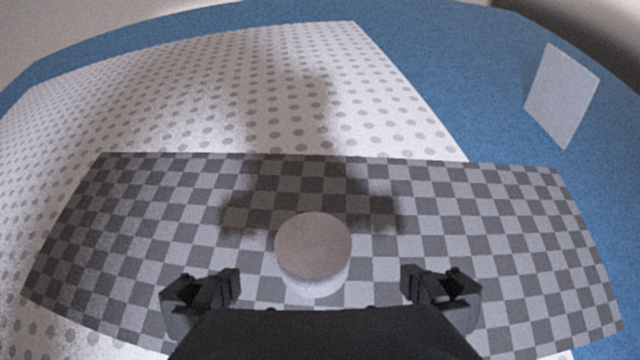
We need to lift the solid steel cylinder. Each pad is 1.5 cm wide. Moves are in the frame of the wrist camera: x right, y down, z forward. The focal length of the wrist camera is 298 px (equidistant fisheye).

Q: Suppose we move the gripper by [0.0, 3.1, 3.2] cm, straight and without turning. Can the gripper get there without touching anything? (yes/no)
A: yes

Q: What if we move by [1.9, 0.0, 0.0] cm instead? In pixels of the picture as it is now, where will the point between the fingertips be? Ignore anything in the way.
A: [356, 280]

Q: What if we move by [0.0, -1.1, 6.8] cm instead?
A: [320, 237]

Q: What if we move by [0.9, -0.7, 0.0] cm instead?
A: [338, 268]

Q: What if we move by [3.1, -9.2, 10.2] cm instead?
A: [356, 136]

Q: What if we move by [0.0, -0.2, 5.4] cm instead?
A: [320, 253]

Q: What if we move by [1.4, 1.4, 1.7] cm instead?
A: [342, 293]

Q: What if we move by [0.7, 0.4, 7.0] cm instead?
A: [329, 256]

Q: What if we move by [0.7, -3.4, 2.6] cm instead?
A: [331, 213]
